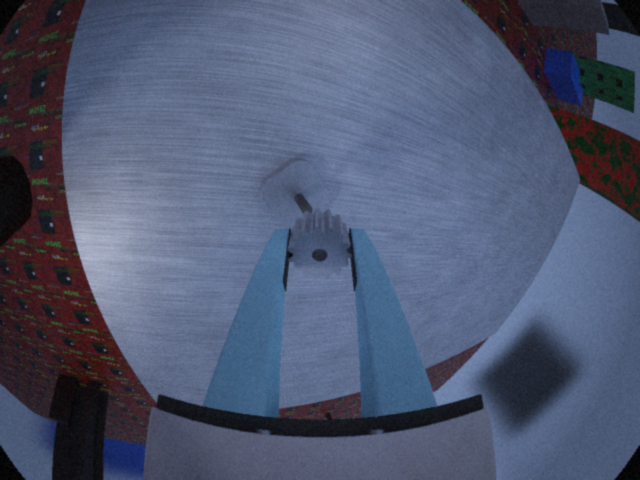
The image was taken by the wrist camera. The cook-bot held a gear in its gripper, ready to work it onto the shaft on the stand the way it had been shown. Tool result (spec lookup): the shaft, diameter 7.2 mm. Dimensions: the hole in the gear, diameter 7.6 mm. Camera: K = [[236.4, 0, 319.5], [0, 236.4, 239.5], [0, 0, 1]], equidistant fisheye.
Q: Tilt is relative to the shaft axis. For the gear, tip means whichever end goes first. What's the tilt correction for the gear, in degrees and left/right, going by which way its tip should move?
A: 18.2° left
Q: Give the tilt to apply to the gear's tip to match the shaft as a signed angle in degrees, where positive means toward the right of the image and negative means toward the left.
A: -18.2°
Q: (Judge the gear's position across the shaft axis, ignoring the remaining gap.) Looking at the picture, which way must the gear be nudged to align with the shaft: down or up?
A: Up
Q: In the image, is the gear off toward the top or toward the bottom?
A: Bottom
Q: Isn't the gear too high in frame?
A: No
